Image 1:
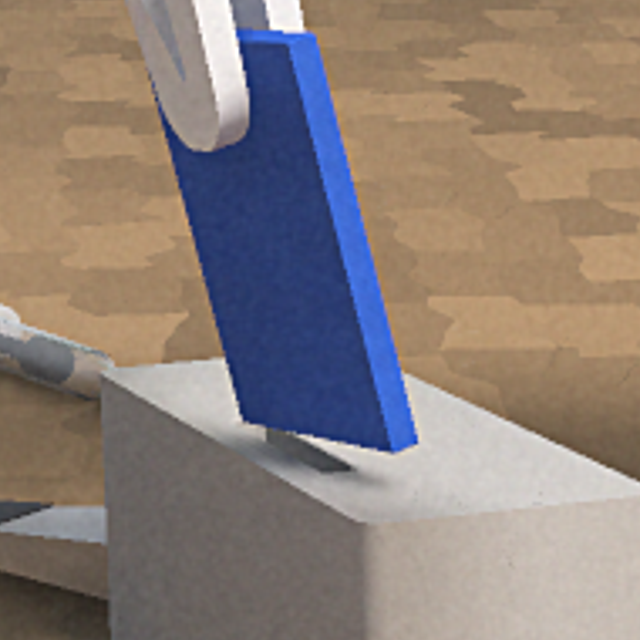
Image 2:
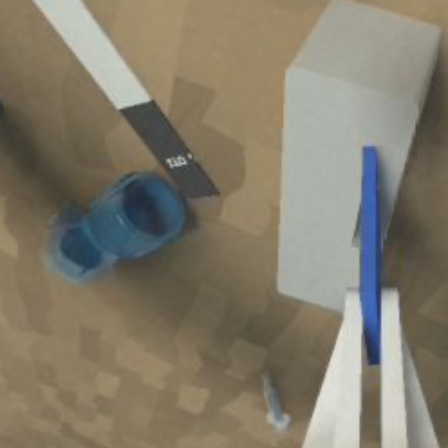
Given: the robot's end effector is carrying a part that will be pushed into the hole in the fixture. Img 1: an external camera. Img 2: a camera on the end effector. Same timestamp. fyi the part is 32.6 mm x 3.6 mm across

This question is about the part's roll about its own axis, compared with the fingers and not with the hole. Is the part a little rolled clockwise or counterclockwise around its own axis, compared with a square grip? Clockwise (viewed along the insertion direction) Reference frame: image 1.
Counterclockwise
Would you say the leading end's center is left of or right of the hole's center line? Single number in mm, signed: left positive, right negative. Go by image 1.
-4.1
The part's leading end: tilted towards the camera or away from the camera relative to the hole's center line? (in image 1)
Away
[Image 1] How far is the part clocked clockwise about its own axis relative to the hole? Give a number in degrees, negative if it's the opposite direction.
-13
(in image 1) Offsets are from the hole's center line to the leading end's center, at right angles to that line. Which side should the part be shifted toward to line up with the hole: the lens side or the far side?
the far side
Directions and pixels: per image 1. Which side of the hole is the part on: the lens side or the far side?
the lens side
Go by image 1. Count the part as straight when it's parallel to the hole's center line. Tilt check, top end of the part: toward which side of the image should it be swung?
Right
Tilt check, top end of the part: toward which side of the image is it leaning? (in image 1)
Left
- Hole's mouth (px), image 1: (293, 444)
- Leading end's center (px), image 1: (328, 433)
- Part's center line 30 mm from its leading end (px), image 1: (263, 182)
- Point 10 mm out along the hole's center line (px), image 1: (290, 360)
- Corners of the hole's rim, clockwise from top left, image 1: (230, 420), (265, 417), (360, 469), (323, 472)
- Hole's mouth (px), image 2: (365, 215)
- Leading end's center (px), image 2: (372, 191)
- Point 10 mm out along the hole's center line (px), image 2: (357, 238)
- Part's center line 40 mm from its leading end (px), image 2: (371, 307)
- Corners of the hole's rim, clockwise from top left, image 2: (366, 173), (381, 178), (364, 251), (351, 247)
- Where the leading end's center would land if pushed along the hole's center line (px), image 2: (375, 181)
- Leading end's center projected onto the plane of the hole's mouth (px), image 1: (329, 468)
